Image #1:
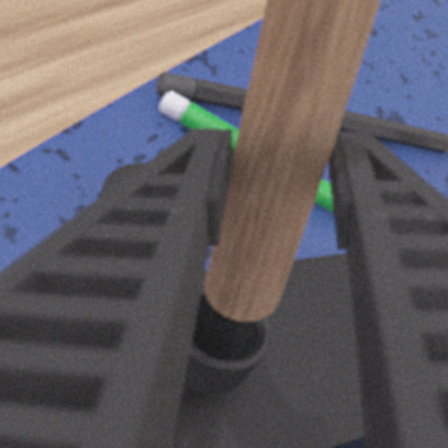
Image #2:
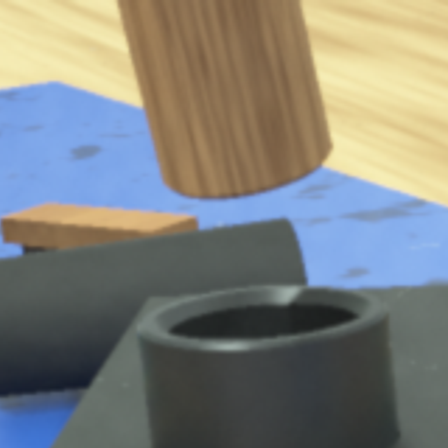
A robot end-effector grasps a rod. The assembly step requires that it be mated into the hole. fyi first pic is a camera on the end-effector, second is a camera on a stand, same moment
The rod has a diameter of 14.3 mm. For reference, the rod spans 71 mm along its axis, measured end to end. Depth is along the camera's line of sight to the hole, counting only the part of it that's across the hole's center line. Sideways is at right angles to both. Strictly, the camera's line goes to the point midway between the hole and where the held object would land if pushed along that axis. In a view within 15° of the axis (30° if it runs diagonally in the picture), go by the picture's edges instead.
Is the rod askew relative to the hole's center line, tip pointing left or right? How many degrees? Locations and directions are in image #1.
Right, 10°
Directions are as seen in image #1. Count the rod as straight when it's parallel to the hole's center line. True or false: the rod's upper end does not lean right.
true
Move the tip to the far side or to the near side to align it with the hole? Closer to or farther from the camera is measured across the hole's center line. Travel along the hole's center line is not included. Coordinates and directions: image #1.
Far side
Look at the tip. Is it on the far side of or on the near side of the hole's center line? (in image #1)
Near side
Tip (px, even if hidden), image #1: (242, 292)
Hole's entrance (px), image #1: (223, 322)
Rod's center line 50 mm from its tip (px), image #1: (303, 74)
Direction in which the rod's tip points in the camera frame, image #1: [-0.13, 0.69, 0.71]
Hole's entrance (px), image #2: (262, 313)
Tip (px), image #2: (249, 169)
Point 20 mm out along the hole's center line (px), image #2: (236, 71)
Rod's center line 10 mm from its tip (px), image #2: (220, 51)
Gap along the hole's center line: 12.2 mm
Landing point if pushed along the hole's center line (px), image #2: (264, 315)
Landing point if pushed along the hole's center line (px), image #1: (220, 324)
